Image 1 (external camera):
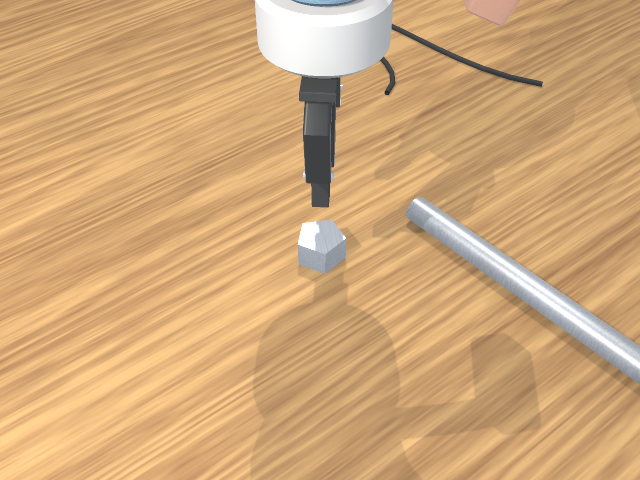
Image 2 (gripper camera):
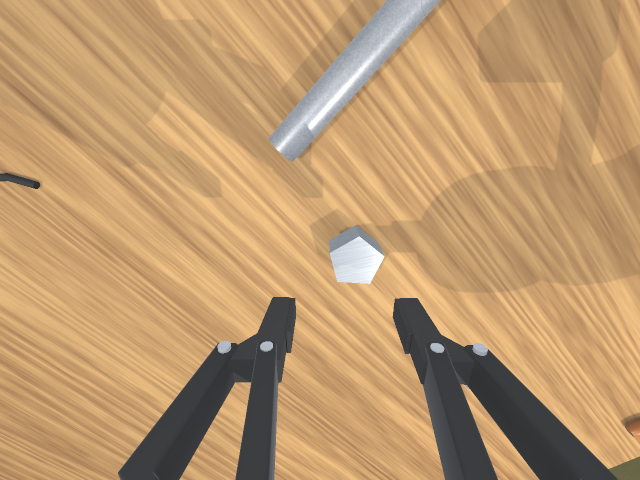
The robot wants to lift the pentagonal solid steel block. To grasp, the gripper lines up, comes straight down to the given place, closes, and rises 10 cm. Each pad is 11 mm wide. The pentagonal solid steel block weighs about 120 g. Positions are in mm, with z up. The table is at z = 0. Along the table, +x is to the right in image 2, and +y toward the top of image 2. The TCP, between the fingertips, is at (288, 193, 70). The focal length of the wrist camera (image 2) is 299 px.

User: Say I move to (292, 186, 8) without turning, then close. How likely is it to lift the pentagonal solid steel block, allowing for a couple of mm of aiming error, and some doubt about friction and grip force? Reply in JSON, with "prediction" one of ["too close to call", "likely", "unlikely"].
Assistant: {"prediction": "too close to call"}
